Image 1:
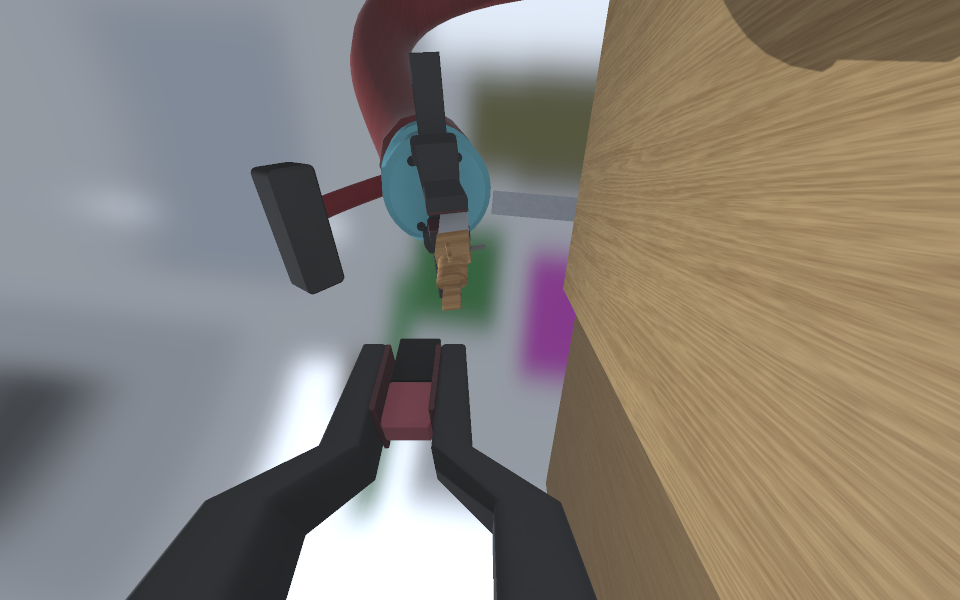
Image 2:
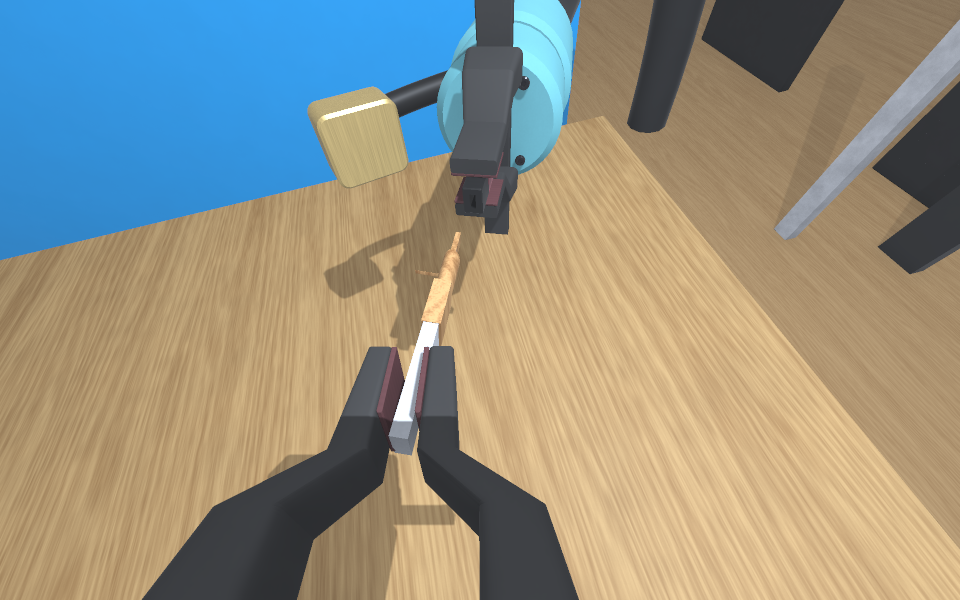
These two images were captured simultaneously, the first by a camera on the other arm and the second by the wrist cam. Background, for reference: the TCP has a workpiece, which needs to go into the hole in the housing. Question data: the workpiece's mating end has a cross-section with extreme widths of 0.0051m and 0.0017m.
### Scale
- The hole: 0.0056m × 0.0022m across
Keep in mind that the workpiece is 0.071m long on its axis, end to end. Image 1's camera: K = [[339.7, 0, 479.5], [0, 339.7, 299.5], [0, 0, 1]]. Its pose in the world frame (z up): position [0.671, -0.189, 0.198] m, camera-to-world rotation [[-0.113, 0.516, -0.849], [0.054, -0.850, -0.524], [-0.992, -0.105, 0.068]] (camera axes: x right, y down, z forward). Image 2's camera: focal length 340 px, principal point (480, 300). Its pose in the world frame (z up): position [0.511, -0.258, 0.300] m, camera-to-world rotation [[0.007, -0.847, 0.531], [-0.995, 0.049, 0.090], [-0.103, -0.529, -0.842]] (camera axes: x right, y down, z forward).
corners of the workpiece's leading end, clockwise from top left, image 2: (455, 231), (460, 232), (460, 243), (455, 242)
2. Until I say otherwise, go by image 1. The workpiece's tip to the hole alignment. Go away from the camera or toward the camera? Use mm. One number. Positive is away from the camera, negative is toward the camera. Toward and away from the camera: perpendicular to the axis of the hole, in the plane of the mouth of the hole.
4.6
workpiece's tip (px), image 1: (451, 307)
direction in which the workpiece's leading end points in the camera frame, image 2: [0.13, -0.75, 0.65]
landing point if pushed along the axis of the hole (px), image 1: (448, 337)
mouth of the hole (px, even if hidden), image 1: (421, 346)
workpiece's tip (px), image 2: (458, 237)
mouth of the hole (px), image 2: (472, 201)
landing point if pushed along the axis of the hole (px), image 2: (464, 217)
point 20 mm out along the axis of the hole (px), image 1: (430, 296)
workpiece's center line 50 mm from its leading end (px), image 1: (454, 227)
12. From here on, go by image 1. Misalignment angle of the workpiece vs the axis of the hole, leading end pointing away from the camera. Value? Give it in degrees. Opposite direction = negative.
-3
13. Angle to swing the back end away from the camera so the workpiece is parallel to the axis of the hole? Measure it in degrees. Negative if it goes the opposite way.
-3
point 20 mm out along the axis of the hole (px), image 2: (460, 239)
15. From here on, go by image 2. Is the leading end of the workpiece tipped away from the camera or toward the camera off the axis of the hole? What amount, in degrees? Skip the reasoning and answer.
away, 3 degrees
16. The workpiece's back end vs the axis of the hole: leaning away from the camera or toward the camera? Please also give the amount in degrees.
toward, 3 degrees
